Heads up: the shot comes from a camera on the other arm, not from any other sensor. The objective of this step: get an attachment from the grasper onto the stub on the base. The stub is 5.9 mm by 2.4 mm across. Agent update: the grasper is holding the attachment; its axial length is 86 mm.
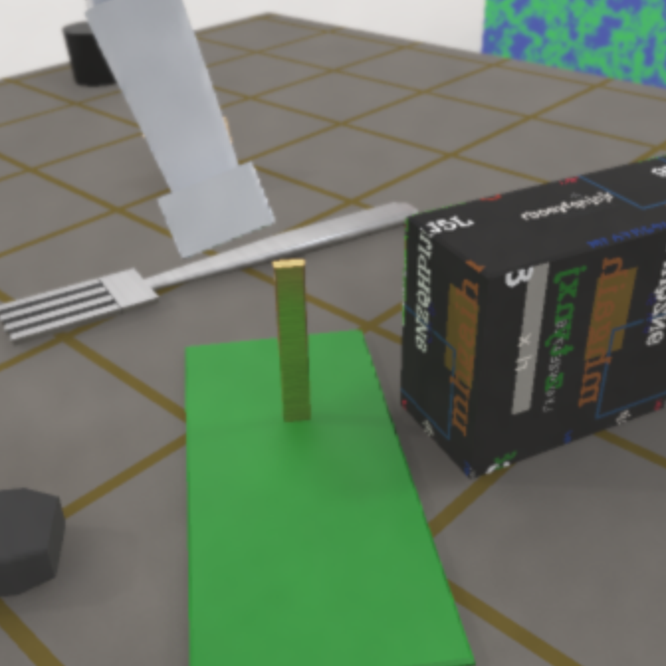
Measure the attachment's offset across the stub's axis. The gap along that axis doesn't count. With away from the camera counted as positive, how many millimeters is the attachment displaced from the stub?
-3 mm

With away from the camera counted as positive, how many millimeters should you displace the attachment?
3 mm

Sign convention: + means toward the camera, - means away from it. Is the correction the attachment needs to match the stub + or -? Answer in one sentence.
The correction is -.

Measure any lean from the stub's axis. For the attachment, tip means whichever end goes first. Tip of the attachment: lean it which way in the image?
Left

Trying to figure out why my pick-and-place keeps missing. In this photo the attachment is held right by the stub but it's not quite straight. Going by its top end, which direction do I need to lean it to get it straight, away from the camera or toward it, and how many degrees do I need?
Toward the camera, 24°

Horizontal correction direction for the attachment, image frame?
right
